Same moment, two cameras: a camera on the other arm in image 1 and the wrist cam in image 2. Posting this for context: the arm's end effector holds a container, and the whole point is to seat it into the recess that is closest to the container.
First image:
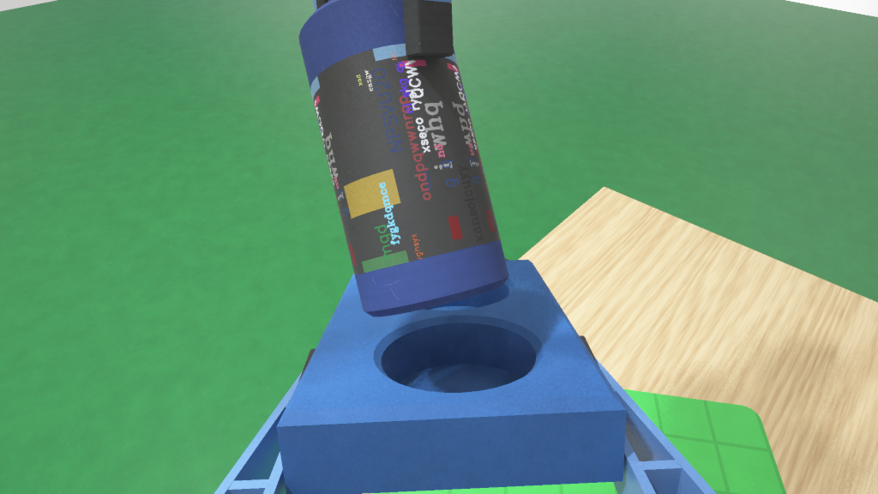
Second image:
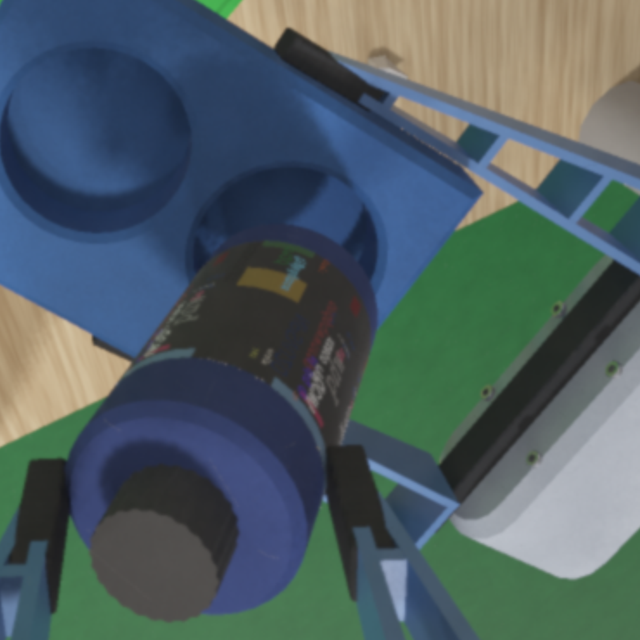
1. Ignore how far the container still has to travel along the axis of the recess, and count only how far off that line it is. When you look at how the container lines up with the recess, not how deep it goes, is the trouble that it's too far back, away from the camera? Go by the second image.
Yes

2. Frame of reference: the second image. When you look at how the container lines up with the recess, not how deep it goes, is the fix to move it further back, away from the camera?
No

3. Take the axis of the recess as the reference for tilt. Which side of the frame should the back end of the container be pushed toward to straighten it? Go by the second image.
Right

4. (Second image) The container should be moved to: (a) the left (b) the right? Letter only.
b
